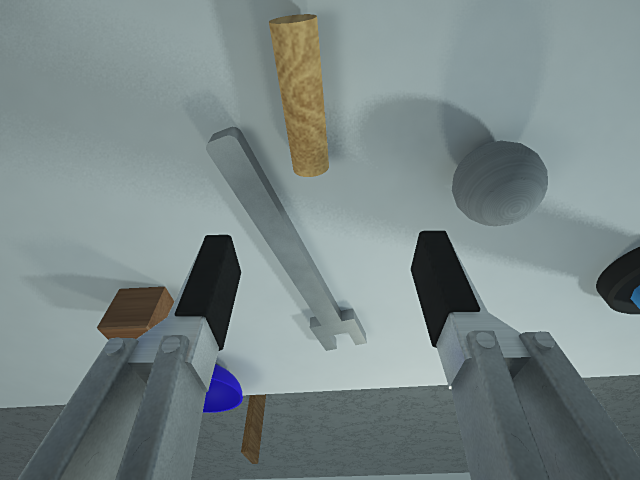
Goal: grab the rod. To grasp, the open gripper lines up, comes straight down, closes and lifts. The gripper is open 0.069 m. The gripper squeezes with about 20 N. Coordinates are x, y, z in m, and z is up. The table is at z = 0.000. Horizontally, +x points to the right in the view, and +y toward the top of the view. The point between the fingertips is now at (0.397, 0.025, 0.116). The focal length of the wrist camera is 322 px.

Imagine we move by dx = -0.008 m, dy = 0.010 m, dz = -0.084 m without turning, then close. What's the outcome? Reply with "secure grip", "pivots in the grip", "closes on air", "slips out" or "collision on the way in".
closes on air

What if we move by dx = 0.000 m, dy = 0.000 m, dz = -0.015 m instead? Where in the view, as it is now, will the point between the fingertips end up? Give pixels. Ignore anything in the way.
(324, 228)

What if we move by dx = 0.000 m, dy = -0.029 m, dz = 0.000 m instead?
(324, 298)

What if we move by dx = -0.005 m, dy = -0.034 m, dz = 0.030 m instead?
(311, 370)

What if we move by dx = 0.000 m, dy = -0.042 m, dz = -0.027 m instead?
(323, 273)
